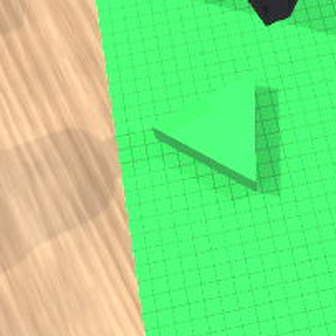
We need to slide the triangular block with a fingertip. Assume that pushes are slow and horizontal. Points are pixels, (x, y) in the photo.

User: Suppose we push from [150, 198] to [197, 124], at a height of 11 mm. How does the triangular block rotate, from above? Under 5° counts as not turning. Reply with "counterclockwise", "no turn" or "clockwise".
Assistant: clockwise
